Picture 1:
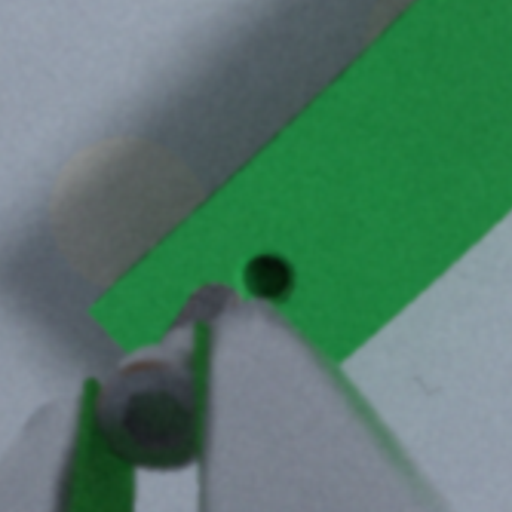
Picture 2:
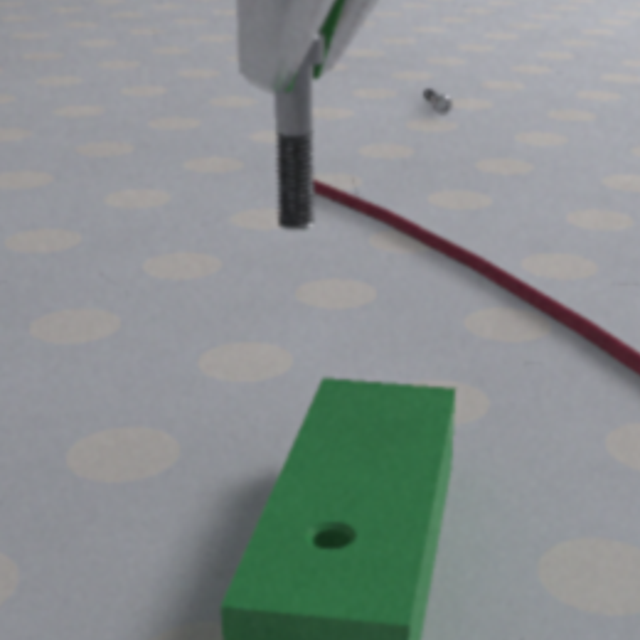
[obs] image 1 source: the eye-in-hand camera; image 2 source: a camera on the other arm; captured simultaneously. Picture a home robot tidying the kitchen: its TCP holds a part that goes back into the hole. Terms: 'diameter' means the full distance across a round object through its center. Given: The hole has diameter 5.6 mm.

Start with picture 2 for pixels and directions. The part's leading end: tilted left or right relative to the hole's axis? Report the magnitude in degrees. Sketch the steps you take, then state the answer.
Leading end at [296, 225]
10 mm back along its center line: [294, 150]
If it were straight, that would be at [294, 150]
The difference has a component of 0.0 px left
At about 7.79 px/mm, that's 0.0 / 7.79 = 0.0 mm
Its tail end leans asin(0.0 / 10) = 0° that way
Final answer: 0°
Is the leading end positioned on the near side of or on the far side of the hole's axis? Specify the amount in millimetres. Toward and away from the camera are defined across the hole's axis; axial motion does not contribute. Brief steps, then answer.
Picture 2: leading end at [296, 225], hole at [331, 535]
Picture 1: leading end at [216, 310], hole at [265, 279]
Let g be the gap along the axis, d the offset away from picture 2's camera, and s the offset to the right in picture 2
s ≈ -4.3 mm
In picture 2 it looks 41.1 mm out along the axis: 0.83 g + 0.55 d + 0.01 s = 41.1
In picture 1 it looks 3.9 mm out along the axis: 0.28 g - 0.94 d + 0.2 s = 3.9
Solving: g = 44.2 mm, d = 8.1 mm
Final answer: Far side, 8.1 mm
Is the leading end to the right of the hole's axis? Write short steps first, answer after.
Leading end at [296, 225], hole at [331, 535]
Gap along the axis ≈ 44.1 mm
Pushed straight in, it lands at [301, 506]
Its miss has a component of 29.2 px left
Scale that way ≈ 6.76 px/mm
Offset = 29.2 / 6.76 = 4.3 mm
Final answer: No
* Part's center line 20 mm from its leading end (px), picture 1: [170, 394]
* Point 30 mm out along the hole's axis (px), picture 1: [228, 359]
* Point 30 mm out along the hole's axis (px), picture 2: [330, 346]
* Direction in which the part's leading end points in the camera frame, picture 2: [-0.02, 0.89, 0.46]
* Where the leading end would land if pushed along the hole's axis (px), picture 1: [273, 204]
